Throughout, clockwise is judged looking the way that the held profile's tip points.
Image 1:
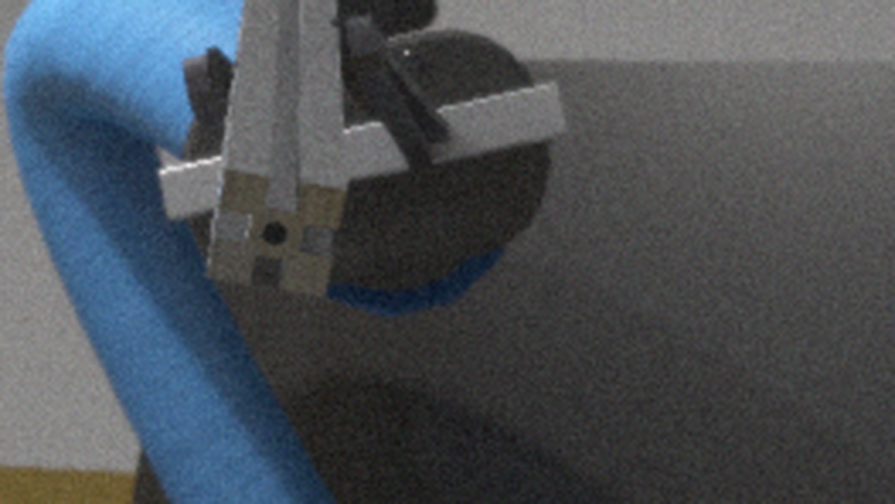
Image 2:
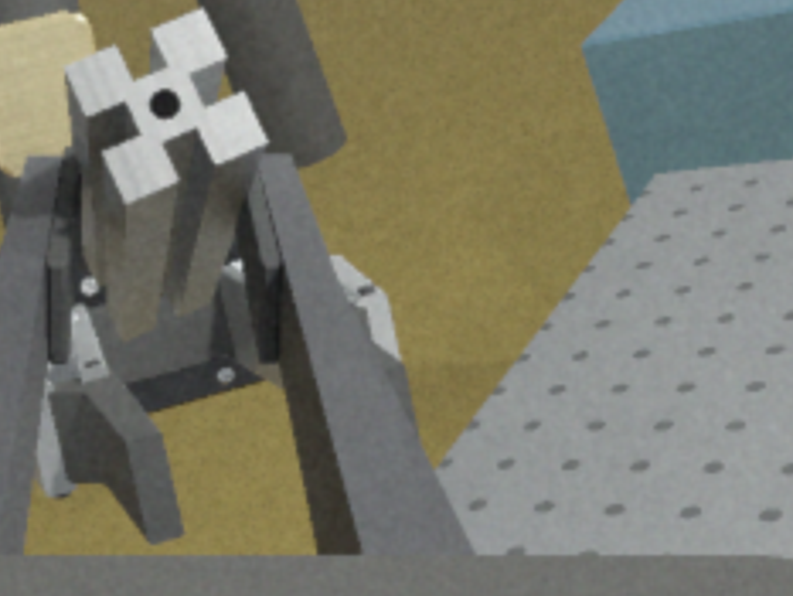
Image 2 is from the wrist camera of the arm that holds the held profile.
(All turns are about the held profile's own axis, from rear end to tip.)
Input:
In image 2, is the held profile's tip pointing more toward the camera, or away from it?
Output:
away

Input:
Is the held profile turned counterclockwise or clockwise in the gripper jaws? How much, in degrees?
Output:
24.1 degrees counterclockwise
